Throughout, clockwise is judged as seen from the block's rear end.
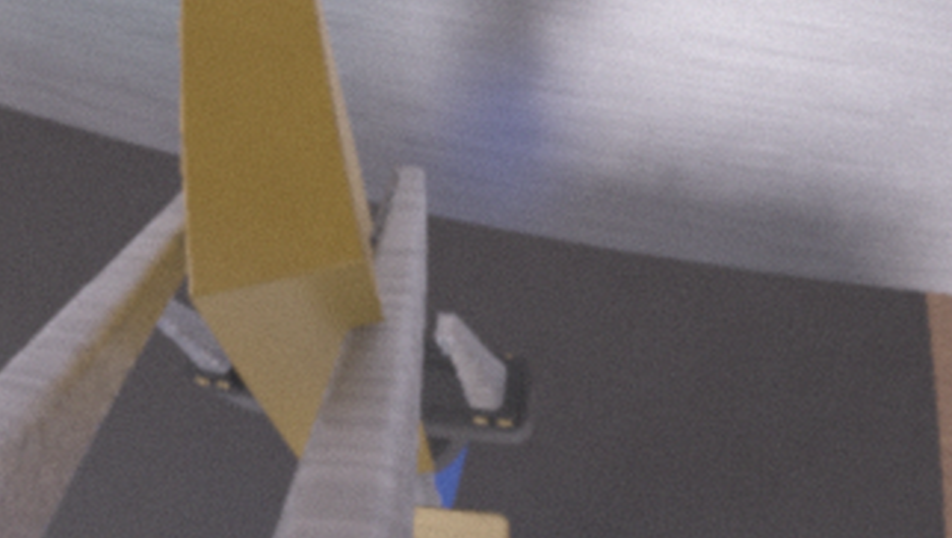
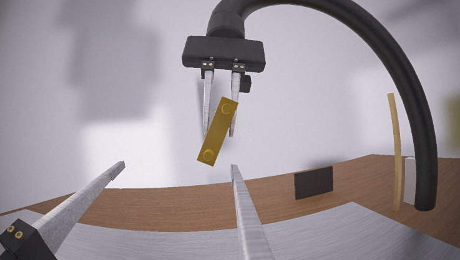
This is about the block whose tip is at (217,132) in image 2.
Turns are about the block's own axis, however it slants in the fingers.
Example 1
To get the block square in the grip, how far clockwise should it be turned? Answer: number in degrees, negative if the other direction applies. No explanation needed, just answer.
18
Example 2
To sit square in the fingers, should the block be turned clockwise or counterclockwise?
clockwise
